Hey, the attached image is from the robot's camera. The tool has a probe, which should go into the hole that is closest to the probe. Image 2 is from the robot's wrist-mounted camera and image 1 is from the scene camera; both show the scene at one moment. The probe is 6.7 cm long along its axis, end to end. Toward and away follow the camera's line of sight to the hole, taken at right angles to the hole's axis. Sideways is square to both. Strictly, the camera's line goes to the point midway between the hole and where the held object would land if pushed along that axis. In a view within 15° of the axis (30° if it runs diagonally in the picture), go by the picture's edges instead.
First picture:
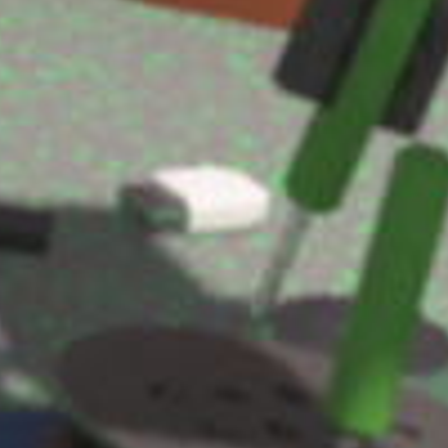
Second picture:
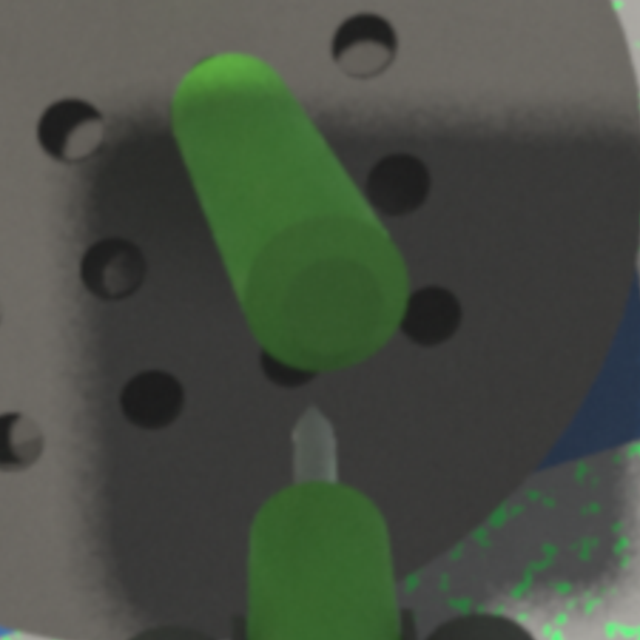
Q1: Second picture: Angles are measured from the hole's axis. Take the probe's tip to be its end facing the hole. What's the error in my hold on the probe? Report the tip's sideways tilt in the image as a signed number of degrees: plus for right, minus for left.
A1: 8.7°
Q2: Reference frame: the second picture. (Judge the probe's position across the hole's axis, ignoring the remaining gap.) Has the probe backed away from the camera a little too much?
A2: No
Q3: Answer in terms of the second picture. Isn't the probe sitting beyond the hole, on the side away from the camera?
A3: No
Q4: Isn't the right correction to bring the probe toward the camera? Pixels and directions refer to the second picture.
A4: No
